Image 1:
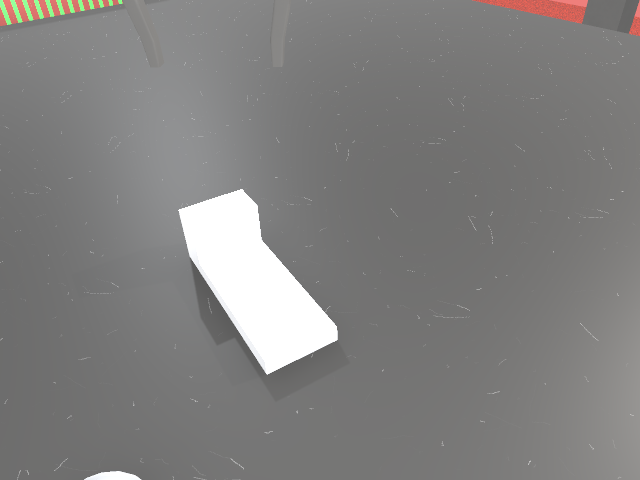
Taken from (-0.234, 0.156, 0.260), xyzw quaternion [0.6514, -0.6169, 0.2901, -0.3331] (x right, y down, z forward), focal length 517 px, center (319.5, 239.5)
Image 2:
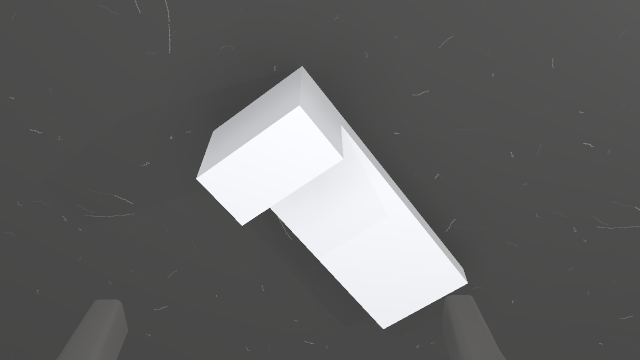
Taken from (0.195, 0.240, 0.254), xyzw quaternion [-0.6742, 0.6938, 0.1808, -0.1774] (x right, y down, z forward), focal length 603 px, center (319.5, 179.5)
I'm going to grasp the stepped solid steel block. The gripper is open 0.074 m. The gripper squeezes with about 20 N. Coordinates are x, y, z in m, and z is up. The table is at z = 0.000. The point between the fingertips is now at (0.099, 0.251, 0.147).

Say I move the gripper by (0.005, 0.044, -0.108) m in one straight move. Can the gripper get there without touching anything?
No
